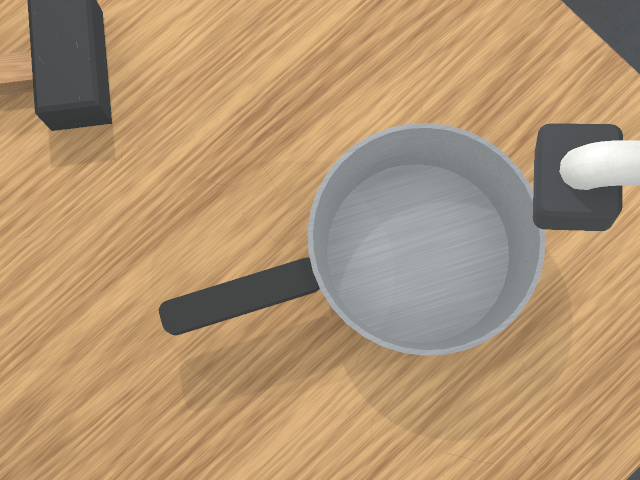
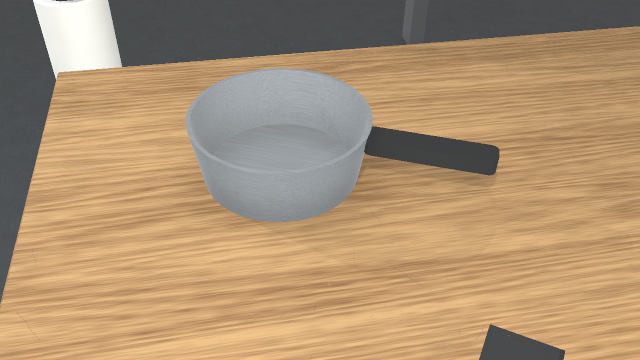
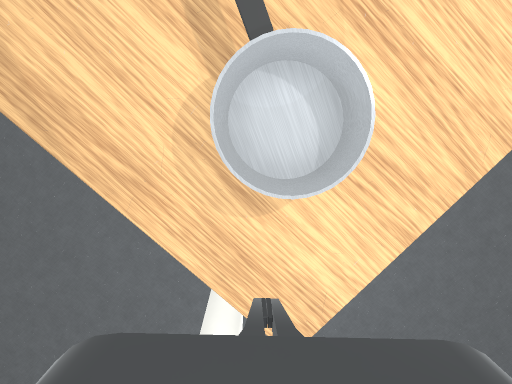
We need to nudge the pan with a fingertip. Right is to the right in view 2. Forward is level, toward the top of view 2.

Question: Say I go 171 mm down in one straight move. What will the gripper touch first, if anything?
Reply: Nothing
